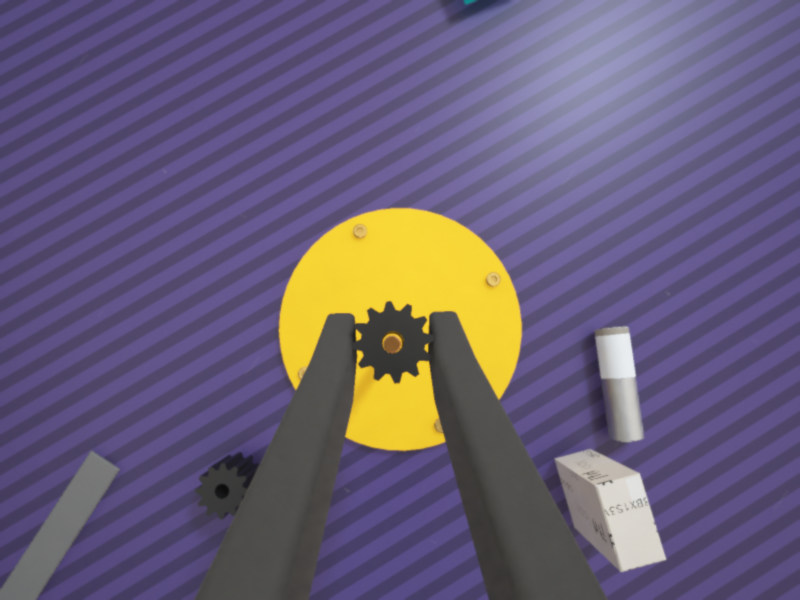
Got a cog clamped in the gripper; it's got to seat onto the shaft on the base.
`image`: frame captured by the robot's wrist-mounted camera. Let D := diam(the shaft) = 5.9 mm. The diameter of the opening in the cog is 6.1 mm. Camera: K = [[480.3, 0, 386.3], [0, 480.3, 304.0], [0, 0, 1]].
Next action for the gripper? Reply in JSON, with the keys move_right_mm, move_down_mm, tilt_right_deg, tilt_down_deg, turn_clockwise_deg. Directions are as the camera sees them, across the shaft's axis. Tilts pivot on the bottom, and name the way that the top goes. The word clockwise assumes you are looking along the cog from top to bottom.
{"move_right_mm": 0.0, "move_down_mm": 0.1, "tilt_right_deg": 0, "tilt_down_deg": 0, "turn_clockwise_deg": 0}

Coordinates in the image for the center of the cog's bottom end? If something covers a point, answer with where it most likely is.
(392, 343)

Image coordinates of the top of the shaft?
(392, 344)

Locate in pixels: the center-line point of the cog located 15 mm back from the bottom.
(392, 342)

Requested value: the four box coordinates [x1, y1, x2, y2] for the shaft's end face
[384, 336, 399, 351]

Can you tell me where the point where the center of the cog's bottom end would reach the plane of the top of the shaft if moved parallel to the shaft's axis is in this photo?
(392, 343)

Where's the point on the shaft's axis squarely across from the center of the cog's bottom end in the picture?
(392, 343)
